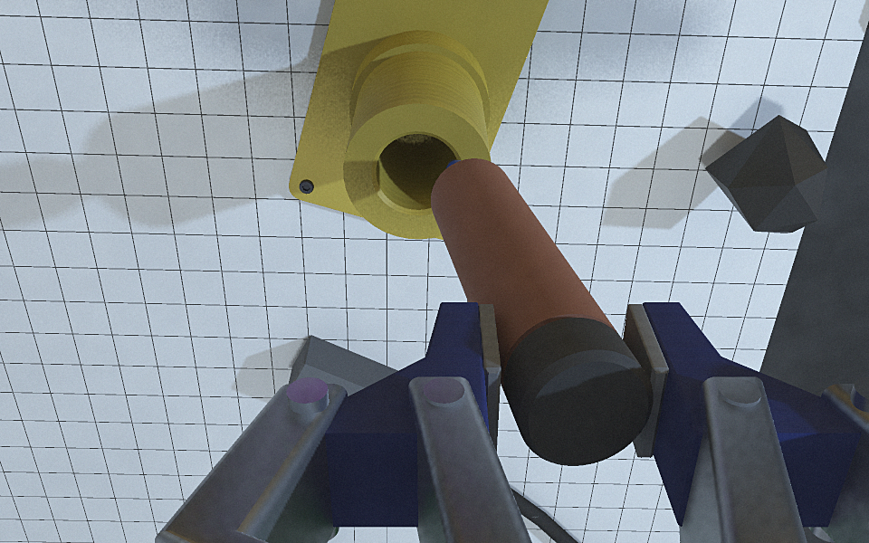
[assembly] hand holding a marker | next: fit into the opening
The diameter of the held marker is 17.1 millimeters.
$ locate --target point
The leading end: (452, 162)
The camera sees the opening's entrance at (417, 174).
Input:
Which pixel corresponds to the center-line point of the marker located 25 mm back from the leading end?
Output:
(472, 200)

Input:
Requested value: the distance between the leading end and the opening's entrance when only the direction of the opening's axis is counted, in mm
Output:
2.0

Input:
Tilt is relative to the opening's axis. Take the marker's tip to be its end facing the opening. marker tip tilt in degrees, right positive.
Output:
-8

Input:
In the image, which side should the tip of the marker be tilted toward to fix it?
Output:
Right

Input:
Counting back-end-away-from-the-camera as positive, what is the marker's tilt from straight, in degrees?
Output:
-6 degrees

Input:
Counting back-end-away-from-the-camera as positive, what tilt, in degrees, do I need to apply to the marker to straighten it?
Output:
6 degrees

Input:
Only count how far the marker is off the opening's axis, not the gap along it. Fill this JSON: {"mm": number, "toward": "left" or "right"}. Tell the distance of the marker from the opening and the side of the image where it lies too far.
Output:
{"mm": 8.2, "toward": "right"}

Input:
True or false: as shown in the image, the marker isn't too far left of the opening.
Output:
True

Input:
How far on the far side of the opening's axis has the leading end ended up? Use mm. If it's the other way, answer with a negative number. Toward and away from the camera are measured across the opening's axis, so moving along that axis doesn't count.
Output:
-3.9

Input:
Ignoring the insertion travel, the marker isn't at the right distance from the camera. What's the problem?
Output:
It's too close to the camera.

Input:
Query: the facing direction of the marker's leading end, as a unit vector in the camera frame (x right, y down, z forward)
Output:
[-0.14, -0.42, 0.89]

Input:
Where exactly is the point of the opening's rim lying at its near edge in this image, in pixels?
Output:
(416, 135)
